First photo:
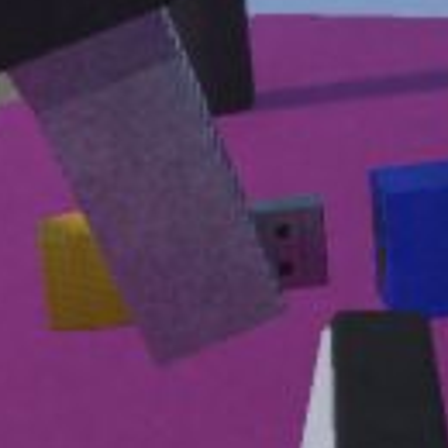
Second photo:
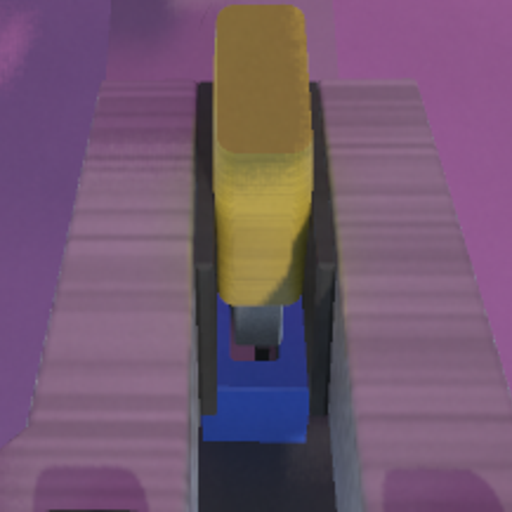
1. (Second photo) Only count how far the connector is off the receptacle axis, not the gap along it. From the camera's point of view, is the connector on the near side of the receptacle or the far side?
The near side.

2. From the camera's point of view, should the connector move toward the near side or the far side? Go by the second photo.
Toward the far side.
